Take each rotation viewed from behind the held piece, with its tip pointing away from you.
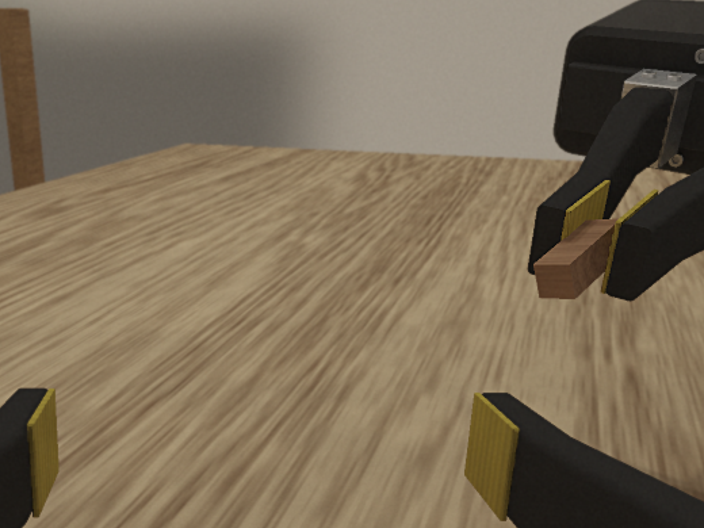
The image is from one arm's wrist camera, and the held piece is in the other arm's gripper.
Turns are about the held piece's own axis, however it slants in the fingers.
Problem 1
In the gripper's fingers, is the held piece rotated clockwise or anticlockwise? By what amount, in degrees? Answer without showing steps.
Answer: clockwise, 17°

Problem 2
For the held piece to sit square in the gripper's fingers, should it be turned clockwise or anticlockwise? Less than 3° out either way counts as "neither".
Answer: anticlockwise
